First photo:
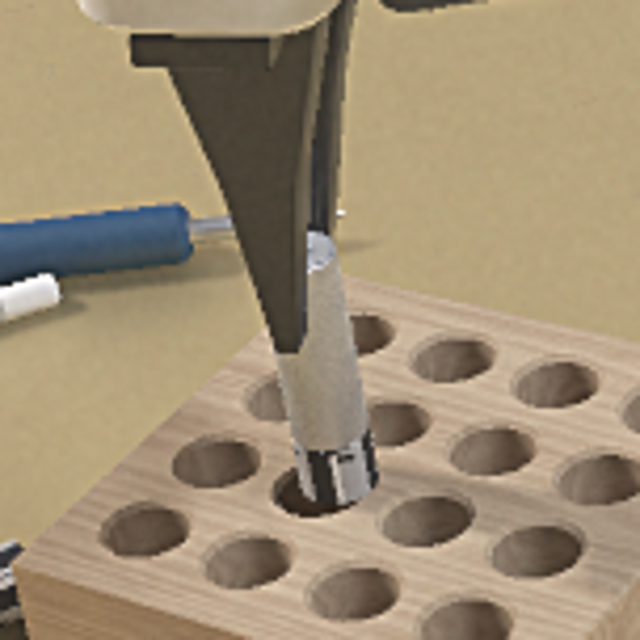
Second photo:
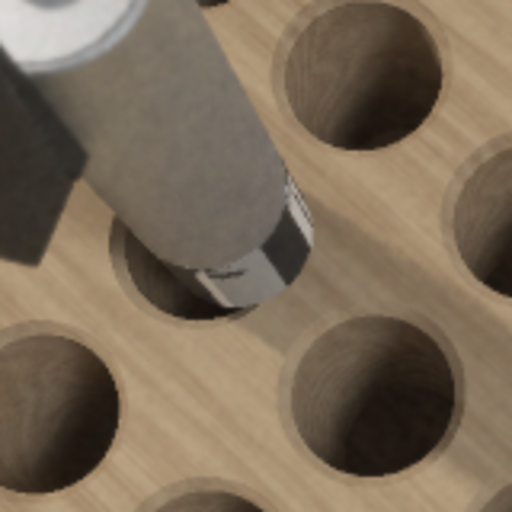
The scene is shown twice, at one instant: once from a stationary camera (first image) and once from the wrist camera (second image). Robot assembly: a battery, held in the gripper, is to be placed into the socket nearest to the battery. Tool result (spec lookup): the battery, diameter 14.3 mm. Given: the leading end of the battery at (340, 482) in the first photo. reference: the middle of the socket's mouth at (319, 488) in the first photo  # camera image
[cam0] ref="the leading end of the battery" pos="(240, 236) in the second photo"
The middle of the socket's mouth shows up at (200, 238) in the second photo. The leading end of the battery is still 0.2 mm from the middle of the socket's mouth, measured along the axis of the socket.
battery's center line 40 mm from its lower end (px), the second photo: (95, 39)
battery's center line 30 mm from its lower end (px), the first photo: (313, 345)
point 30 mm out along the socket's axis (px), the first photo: (292, 351)
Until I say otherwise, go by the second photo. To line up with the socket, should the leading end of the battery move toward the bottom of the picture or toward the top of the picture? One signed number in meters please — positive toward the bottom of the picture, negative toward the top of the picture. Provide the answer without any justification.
0.000
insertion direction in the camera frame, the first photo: [0.21, 0.87, 0.45]
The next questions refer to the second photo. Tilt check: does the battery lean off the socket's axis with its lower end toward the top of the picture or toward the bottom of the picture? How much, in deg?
0°
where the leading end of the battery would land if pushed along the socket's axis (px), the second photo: (240, 236)
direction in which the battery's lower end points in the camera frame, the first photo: [0.21, 0.87, 0.45]
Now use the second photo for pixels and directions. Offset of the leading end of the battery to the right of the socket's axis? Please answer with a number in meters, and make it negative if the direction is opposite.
+0.004
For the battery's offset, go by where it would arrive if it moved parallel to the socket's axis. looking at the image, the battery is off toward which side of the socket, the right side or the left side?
the right side
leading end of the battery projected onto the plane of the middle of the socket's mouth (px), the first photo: (340, 483)
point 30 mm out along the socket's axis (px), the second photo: (91, 106)
